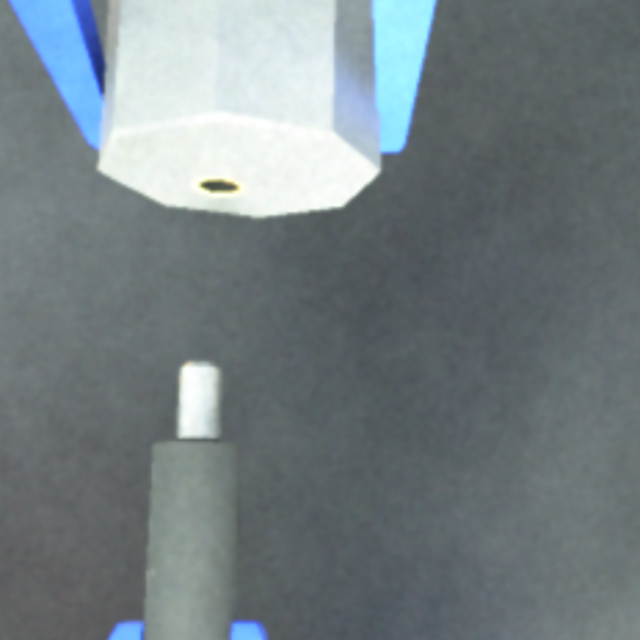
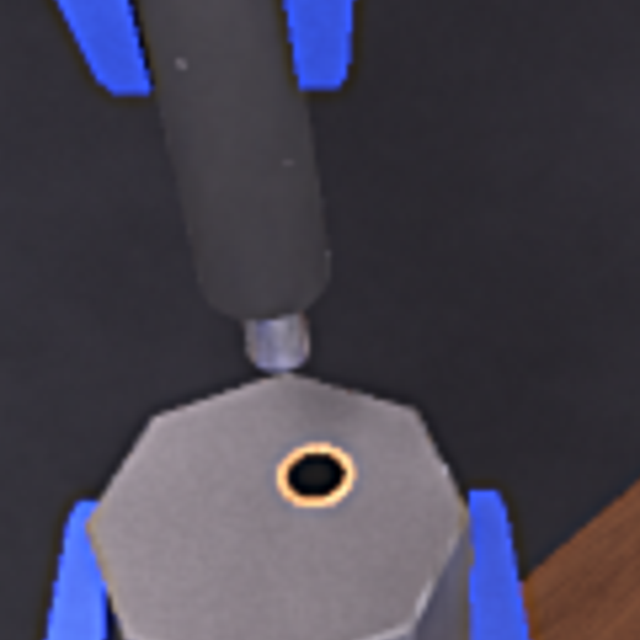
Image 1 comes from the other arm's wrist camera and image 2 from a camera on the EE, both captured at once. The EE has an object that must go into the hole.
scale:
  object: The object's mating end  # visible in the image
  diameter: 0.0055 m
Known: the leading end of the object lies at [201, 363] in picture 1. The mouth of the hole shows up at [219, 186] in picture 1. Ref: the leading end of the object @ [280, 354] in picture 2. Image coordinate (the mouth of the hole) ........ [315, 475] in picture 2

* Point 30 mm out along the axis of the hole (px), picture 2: [280, 279]
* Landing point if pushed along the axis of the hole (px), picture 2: [313, 529]
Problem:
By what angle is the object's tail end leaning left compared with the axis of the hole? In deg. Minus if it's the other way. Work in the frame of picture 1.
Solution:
0
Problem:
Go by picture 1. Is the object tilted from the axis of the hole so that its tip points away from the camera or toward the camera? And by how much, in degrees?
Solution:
0°
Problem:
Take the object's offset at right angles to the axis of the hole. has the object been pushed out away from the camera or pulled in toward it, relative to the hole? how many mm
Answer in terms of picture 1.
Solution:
pulled in toward the camera, 6.7 mm
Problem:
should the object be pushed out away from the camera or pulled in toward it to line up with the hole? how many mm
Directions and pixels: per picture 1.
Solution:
pushed out away from the camera, 6.7 mm
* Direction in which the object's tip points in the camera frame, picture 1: [0.00, -0.98, 0.20]
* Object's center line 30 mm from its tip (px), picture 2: [234, 107]
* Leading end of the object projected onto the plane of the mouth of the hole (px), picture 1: [209, 169]
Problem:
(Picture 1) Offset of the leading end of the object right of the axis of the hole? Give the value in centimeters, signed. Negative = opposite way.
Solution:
-0.14
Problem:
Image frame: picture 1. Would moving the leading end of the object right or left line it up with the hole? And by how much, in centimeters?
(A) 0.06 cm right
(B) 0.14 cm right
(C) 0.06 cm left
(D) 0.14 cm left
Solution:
B
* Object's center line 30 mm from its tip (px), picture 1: [191, 594]
